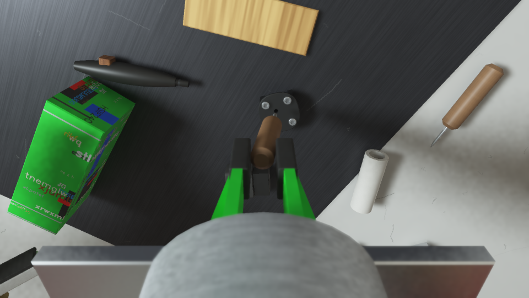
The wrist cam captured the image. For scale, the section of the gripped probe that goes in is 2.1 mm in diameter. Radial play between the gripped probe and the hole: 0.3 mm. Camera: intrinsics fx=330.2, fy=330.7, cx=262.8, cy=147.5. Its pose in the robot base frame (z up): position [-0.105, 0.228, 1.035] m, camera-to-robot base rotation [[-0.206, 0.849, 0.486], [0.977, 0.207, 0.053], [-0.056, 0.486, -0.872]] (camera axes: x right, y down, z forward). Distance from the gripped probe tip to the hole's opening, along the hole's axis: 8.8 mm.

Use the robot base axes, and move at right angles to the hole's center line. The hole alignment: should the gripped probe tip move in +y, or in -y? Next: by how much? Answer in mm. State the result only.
+y, 1 mm

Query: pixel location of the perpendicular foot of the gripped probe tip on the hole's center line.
(275, 117)

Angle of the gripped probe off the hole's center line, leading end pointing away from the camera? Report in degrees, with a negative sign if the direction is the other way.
3

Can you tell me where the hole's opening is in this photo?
(276, 111)

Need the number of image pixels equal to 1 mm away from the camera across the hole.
1.6

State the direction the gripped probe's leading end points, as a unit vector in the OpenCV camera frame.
[0.14, -0.44, 0.89]

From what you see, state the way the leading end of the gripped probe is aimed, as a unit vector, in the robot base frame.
[0.03, 0.09, -1.00]

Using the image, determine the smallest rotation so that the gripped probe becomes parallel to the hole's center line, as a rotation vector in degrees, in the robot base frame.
[-5, 2, 0]

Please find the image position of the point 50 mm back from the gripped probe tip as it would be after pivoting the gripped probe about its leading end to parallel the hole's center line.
(272, 158)

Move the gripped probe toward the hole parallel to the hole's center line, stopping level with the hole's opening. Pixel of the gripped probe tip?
(275, 107)

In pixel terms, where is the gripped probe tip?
(275, 113)

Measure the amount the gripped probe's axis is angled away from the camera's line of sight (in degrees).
21°

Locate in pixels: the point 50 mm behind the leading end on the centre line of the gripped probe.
(263, 153)

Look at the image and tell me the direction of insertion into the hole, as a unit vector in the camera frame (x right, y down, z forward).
[0.06, -0.49, 0.87]

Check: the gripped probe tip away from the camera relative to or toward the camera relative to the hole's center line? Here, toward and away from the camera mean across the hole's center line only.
toward

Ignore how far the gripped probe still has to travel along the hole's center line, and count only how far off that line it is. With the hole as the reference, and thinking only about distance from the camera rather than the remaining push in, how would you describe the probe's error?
Closer to the camera than the target

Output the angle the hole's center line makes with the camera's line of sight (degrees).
23°
